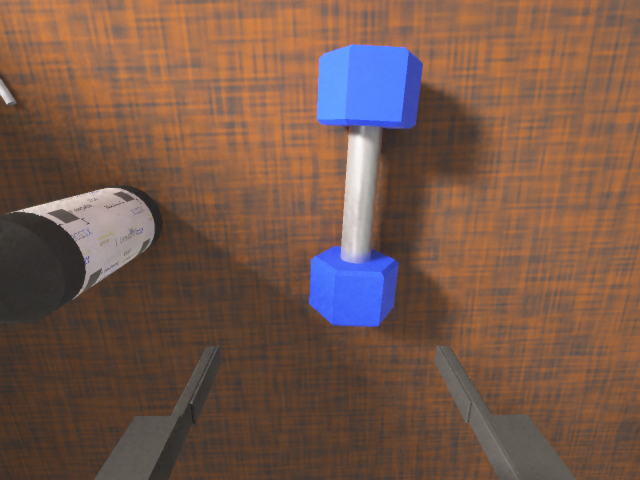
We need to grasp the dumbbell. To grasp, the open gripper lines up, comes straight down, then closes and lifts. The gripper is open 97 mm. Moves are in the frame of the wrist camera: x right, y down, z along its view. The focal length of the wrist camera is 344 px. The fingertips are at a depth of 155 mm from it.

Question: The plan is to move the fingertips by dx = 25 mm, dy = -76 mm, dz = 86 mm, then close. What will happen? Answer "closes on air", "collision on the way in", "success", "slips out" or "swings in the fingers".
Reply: closes on air

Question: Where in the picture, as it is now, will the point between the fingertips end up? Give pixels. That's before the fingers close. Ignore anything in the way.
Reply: (360, 204)
